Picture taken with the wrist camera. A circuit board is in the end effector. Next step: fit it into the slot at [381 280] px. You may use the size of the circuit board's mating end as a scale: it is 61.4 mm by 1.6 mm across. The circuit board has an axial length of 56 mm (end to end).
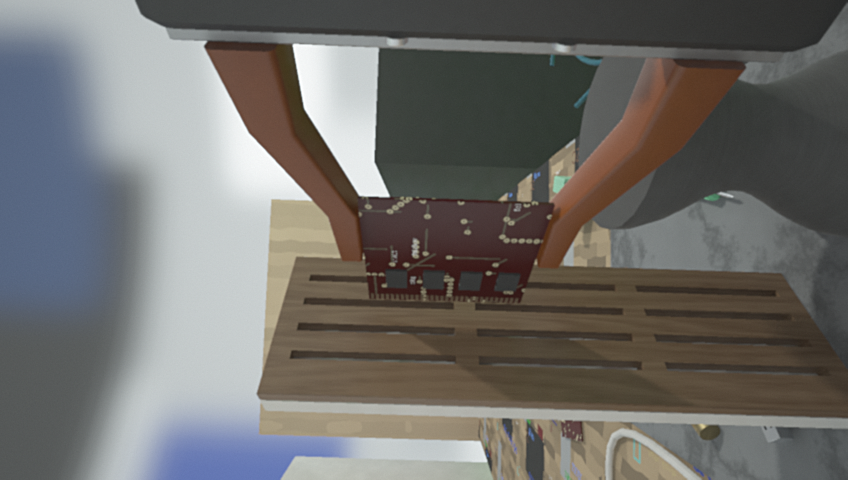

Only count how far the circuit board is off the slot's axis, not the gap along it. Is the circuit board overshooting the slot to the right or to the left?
right

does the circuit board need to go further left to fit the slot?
yes

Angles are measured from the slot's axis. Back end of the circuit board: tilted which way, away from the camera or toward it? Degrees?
Toward the camera, 2°

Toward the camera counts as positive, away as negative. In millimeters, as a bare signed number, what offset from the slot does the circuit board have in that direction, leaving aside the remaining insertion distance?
15

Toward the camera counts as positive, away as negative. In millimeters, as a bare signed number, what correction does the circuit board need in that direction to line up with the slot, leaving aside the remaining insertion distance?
-15

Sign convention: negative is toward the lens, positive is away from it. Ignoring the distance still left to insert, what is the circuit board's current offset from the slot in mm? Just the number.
-15
